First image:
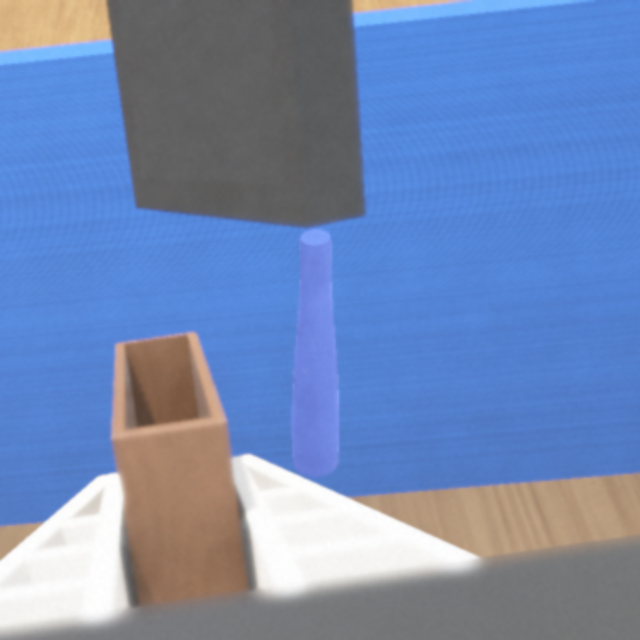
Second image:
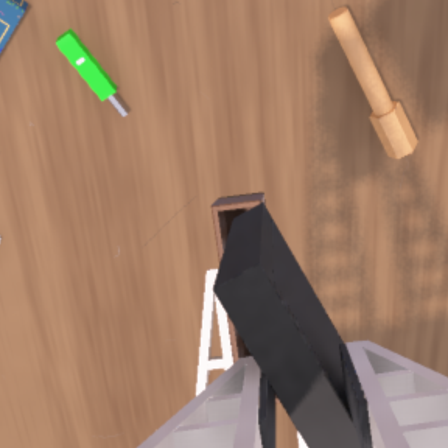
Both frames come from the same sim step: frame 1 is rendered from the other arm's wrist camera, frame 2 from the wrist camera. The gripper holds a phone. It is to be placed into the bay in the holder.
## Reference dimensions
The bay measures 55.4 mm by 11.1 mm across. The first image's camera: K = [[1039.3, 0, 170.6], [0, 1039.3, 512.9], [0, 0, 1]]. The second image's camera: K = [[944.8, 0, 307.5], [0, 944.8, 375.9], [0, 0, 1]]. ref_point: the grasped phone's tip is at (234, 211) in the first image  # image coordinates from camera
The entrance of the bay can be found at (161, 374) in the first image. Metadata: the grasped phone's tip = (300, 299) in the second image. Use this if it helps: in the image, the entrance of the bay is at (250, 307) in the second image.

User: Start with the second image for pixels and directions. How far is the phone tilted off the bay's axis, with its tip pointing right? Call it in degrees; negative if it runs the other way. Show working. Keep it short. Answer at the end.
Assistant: Tip at (300, 299)
50 mm back along its center line: (307, 346)
If it were straight, that would be at (306, 337)
The difference has a component of 1.4 px right
At about 4.78 px/mm, that's 1.4 / 4.78 = 0.3 mm
Its tail end leans asin(0.3 / 50) = 0° that way
So: 0
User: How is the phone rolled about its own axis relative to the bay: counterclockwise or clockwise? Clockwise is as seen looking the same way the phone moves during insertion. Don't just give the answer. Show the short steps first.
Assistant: Across its tip, its midline runs from (285, 307) to (314, 291)
Matched to the bay, that would run from (283, 301) to (316, 297)
So it's rolled about 23° counterclockwise
So: counterclockwise
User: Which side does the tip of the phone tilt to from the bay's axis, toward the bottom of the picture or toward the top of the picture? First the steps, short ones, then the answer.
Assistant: Tip at (300, 299)
50 mm back along its center line: (307, 346)
If it were straight, that would be at (306, 337)
The difference has a component of 8.5 px toward the bottom of the picture
At about 4.69 px/mm, that's 8.5 / 4.69 = 1.8 mm
Its tail end leans asin(1.8 / 50) = 2° that way, so its tip points toward the top of the picture
So: up
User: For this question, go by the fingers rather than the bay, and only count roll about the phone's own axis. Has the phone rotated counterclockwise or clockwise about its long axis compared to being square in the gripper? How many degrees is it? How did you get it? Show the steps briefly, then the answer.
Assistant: Across its tip, its midline runs from (285, 307) to (314, 291)
Square in the fingers, that would run from (283, 301) to (316, 296)
So it's rolled about 22° counterclockwise
So: counterclockwise, 22°
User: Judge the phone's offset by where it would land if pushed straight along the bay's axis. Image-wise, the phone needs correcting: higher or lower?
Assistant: Lower
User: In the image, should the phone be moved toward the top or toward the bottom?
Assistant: Bottom
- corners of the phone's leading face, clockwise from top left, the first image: (135, 208), (182, 199), (366, 216), (307, 228)
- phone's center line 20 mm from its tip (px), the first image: (218, 62)
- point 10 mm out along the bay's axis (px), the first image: (151, 307)
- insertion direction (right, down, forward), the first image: [0.14, 0.93, 0.35]
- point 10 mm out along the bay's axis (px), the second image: (250, 313)
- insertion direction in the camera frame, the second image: [-0.03, -0.24, 0.97]
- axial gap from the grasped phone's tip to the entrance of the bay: 21.2 mm
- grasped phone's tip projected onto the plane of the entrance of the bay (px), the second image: (298, 287)
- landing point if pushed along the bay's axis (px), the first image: (250, 355)
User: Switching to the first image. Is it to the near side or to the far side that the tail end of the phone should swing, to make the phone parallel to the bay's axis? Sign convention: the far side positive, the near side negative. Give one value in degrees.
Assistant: 2
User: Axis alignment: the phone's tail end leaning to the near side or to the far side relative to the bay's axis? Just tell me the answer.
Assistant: near side
